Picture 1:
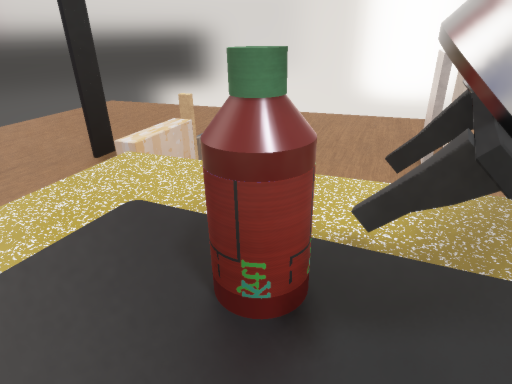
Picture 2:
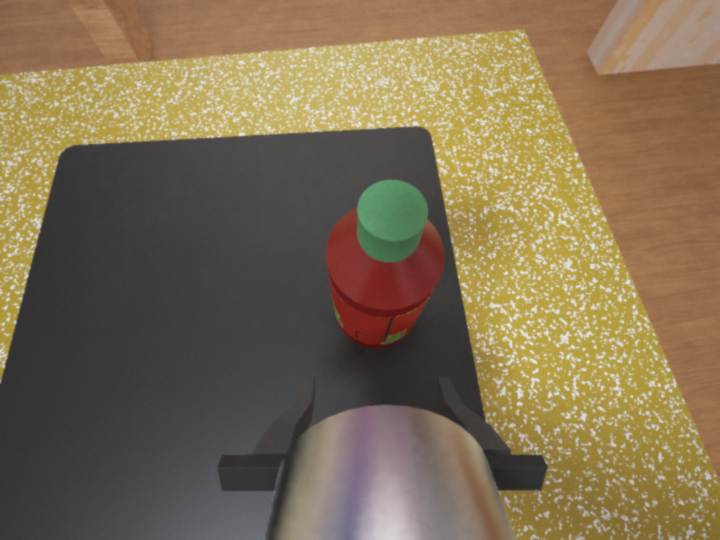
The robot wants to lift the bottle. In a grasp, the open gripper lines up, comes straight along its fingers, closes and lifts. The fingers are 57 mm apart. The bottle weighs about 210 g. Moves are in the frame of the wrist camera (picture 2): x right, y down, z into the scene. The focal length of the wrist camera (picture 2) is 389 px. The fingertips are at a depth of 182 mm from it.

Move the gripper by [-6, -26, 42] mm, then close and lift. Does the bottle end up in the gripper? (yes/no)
no
